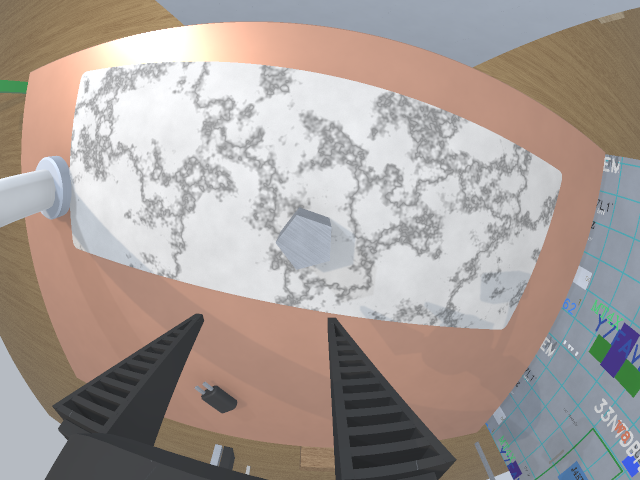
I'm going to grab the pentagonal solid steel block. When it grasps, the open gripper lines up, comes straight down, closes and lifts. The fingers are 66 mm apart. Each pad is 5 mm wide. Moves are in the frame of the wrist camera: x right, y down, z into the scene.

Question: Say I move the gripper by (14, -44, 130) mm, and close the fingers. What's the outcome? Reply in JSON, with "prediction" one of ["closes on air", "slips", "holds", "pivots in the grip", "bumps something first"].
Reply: {"prediction": "holds"}
